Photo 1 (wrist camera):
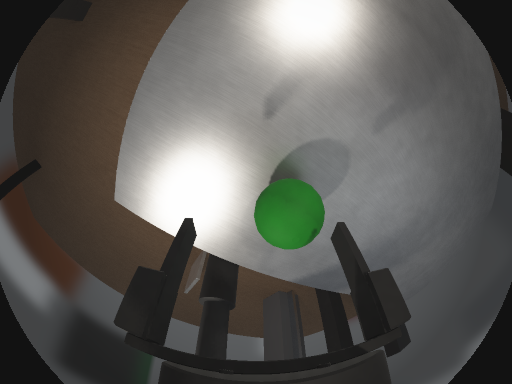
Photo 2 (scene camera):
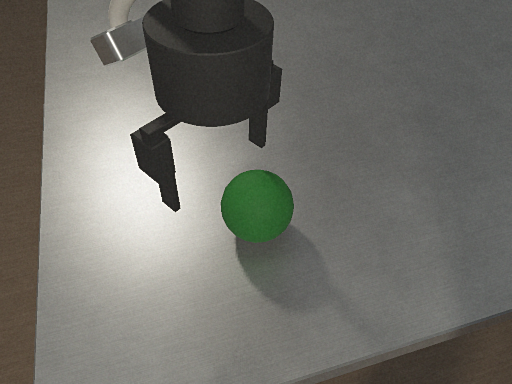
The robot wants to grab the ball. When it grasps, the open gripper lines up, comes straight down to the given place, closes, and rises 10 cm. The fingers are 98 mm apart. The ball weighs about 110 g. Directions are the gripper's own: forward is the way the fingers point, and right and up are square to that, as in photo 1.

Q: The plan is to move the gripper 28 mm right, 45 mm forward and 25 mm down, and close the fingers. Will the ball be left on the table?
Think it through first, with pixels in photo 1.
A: Open fingertips: (240, 216) and (334, 217)
Their height above the table: 41 mm
Way in: clear.
The fingers overlap it by 30 mm from their tips.
Width at the pads: 69 mm
Once gripped, the pads press on it about 10° from head-on.
Weight: about 110 g
Center of mass: (289, 213), 2 mm horizontally from the middle of where it's gripped
The pads can hold that.
Answer: No.
